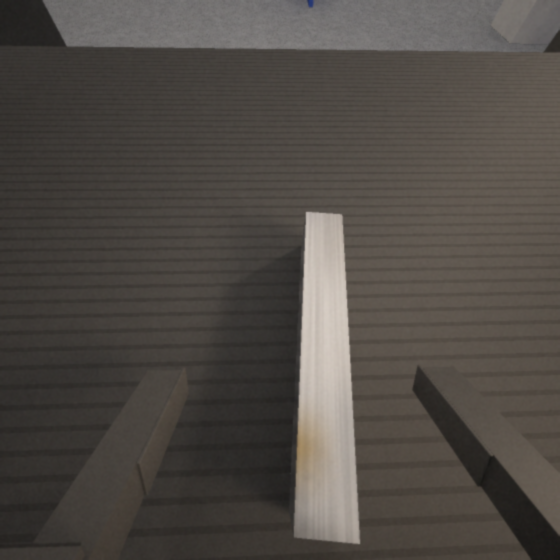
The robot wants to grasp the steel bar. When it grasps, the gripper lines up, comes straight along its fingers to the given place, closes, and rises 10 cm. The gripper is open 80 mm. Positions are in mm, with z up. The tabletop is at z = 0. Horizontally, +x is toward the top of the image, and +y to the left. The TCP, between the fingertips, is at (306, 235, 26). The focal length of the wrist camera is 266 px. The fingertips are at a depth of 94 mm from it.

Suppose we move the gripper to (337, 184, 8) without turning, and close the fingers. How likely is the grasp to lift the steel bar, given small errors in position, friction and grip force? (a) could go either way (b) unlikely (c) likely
b
